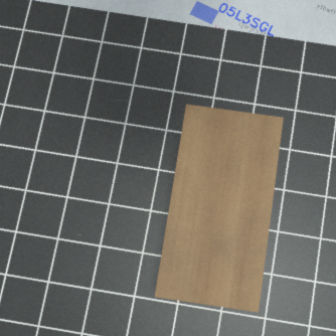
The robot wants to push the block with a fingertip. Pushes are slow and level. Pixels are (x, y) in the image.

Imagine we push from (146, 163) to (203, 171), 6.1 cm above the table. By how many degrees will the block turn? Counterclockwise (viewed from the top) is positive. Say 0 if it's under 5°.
-17
